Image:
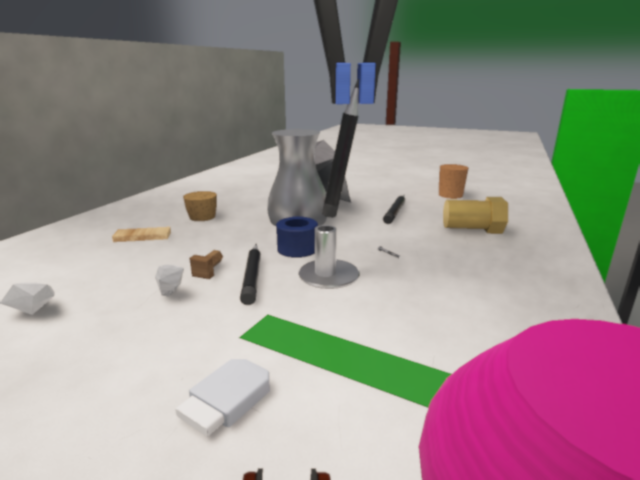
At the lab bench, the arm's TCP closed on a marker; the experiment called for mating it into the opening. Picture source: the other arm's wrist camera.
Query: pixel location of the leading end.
(328, 215)
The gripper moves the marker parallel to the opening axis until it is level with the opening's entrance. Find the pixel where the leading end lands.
(328, 228)
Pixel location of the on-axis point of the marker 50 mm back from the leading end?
(343, 149)
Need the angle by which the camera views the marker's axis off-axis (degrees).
74 deg
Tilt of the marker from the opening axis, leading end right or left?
Left
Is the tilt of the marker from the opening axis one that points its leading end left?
Yes
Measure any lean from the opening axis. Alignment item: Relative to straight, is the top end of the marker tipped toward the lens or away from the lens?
The top end is tipped 2° away from the lens.
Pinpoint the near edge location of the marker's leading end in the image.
(328, 217)
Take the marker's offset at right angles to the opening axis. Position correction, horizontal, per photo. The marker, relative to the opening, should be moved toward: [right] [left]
Left
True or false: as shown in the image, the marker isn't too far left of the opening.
True
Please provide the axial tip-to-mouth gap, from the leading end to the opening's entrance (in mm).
10 mm
